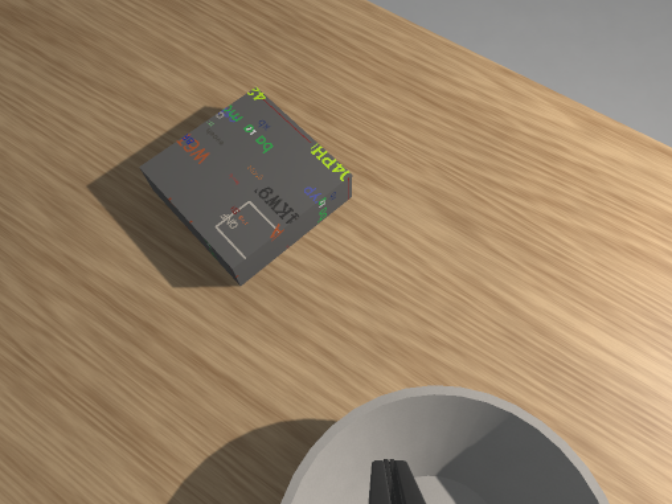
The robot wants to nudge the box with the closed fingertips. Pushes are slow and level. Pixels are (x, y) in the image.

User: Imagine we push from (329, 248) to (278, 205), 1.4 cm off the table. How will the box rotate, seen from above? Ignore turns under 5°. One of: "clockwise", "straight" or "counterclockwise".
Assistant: straight
